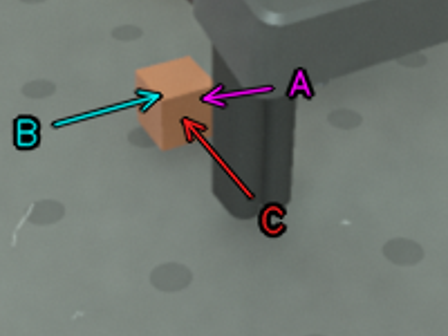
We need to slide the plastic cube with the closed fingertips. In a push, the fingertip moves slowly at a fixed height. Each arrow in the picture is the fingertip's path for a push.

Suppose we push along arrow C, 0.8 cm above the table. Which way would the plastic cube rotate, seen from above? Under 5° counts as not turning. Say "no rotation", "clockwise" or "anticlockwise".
no rotation
